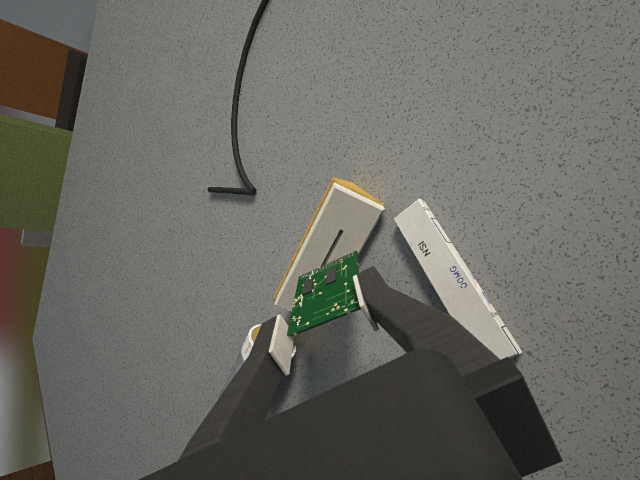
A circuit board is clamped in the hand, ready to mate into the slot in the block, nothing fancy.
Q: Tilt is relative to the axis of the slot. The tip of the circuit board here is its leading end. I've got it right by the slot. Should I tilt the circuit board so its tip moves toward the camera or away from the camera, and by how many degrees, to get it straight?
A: Tip away from the camera, 8°

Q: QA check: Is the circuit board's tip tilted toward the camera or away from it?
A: The tip is tilted 8° toward the camera.

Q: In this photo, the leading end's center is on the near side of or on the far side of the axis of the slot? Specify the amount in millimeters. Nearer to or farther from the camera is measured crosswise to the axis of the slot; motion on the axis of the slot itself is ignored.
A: Far side, 1.5 mm

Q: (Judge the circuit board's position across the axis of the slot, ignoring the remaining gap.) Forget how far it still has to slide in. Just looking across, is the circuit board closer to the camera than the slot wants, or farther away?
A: farther away

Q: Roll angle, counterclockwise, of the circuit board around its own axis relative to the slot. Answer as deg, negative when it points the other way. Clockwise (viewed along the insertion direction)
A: -35

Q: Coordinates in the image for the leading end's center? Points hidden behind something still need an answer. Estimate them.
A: (327, 264)

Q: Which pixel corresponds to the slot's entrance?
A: (327, 257)

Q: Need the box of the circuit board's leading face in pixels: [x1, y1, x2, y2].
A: [298, 250, 357, 278]

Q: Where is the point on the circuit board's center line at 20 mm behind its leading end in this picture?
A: (325, 285)

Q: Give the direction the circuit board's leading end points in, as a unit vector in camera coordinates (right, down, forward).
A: [0.07, -0.47, 0.88]

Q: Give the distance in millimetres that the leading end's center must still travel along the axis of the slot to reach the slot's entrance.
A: 5.9 mm

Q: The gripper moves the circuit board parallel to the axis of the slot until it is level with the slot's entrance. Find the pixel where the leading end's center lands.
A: (327, 260)
